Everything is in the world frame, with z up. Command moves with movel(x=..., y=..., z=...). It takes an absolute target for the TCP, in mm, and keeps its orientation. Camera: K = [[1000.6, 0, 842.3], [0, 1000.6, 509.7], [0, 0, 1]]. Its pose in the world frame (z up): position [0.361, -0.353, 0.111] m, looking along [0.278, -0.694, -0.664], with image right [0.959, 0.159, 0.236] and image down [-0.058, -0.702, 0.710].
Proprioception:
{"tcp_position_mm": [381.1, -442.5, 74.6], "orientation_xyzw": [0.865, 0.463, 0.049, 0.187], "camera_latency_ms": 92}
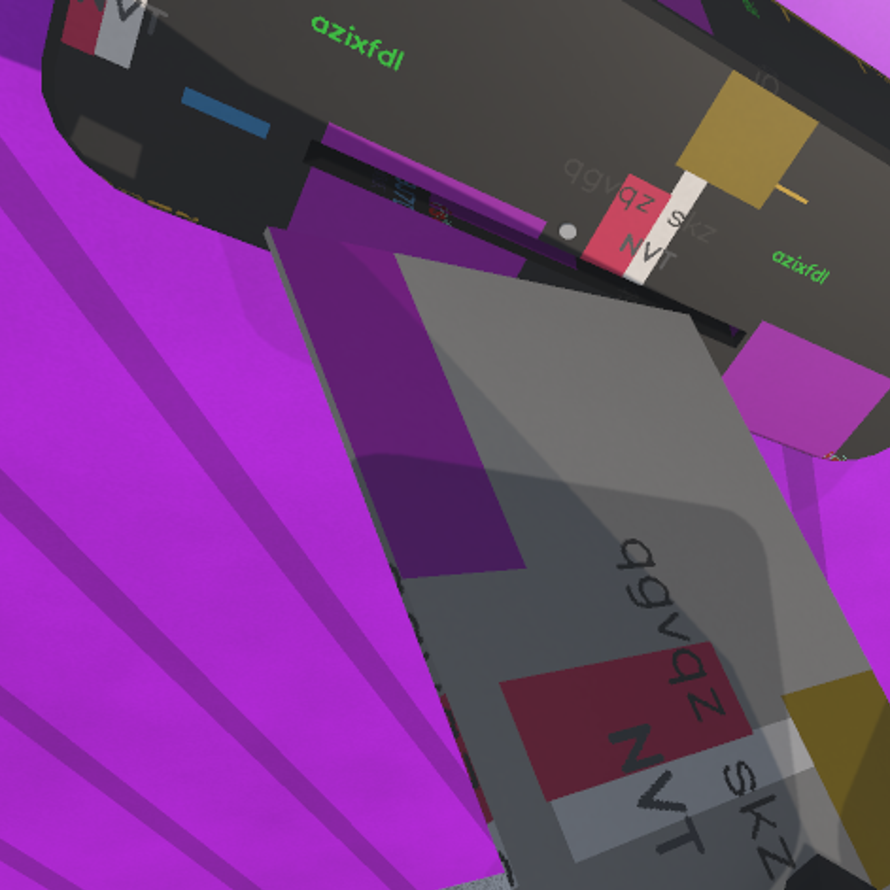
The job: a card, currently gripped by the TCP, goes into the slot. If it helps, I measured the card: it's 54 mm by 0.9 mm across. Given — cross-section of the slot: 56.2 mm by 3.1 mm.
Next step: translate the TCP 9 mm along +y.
movel(x=381.1, y=-433.5, z=74.6)
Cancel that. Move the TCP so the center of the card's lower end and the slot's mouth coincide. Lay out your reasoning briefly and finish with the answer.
Now at [381.1, -442.5, 74.6]
Move by [3.9, -5.7, -13.9]
x: 381.1 + 3.9 = 385.0
y: -442.5 - 5.7 = -448.2
z: 74.6 - 13.9 = 60.7
So: movel(x=385.0, y=-448.2, z=60.7)
